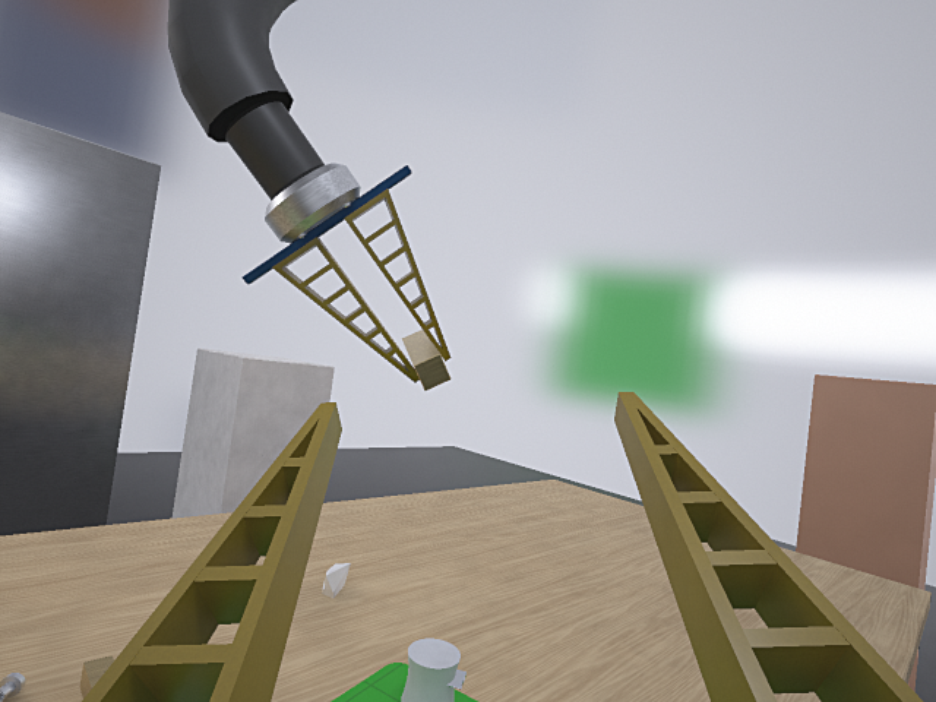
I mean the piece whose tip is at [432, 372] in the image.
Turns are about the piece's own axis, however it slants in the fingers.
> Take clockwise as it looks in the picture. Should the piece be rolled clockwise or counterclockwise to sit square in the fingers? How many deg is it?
counterclockwise, 11°
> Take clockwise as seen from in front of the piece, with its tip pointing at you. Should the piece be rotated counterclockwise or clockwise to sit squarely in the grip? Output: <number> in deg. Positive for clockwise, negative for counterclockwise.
-11
